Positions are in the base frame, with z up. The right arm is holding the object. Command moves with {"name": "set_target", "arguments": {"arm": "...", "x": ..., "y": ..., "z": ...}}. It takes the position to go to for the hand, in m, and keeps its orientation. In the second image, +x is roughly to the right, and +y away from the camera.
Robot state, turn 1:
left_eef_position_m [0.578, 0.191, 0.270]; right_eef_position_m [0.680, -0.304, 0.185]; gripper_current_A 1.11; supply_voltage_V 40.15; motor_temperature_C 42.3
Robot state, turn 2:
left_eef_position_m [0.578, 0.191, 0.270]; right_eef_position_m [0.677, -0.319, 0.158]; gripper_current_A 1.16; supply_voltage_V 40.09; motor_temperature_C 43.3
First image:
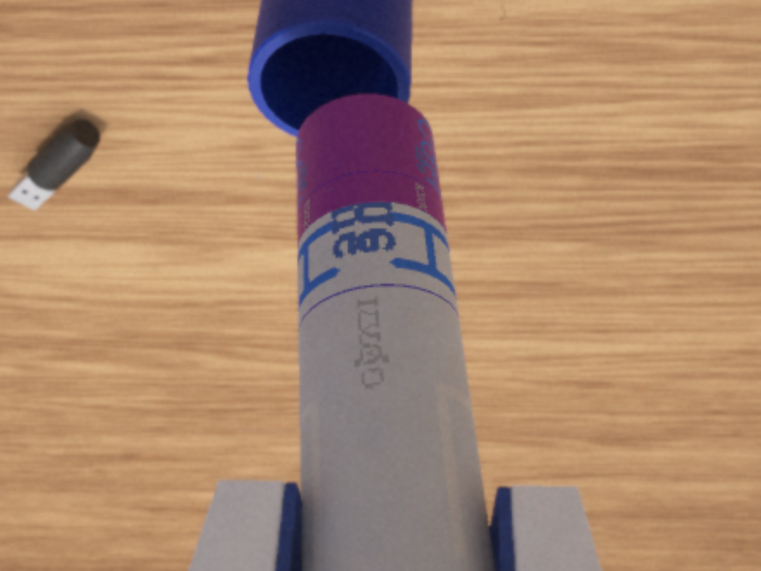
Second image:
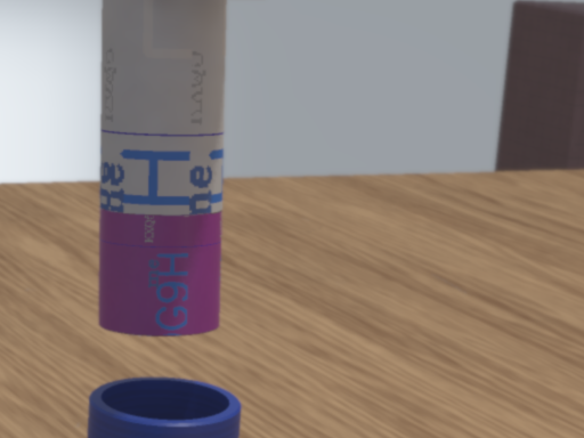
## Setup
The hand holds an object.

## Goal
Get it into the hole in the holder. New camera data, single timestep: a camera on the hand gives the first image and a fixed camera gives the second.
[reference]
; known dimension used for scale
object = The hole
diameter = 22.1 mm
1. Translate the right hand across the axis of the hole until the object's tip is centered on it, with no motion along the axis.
{"name": "set_target", "arguments": {"arm": "right", "x": 0.680, "y": -0.325, "z": 0.158}}

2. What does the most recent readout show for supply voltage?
40.09 V

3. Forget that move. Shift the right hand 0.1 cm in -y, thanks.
{"name": "set_target", "arguments": {"arm": "right", "x": 0.677, "y": -0.320, "z": 0.158}}
